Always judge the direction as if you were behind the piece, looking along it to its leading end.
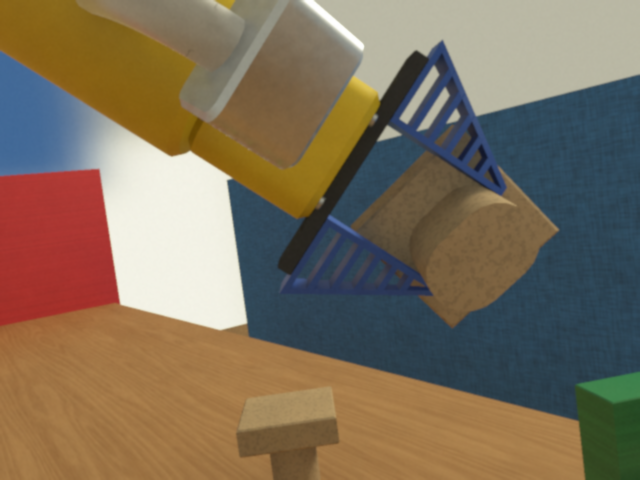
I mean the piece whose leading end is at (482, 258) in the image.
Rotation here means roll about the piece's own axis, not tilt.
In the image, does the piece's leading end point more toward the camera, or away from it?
toward
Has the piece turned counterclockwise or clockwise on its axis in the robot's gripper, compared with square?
counterclockwise
